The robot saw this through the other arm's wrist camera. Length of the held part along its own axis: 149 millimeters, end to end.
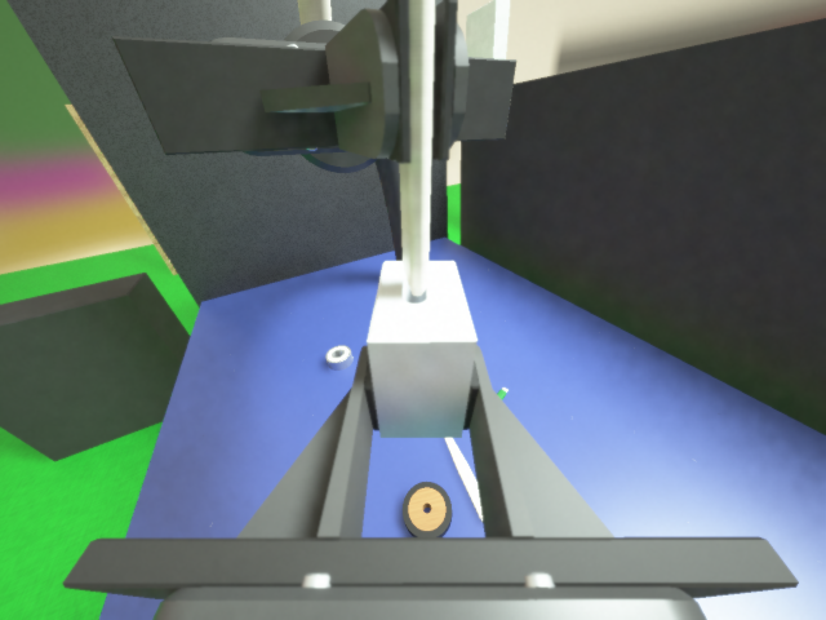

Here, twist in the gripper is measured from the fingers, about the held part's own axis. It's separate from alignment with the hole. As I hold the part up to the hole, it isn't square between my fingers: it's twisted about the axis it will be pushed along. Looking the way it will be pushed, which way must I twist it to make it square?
Counterclockwise

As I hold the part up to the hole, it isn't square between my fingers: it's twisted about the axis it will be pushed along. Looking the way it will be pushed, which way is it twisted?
Clockwise

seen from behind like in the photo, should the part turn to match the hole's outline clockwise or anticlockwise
clockwise

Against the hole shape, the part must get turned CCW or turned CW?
CW
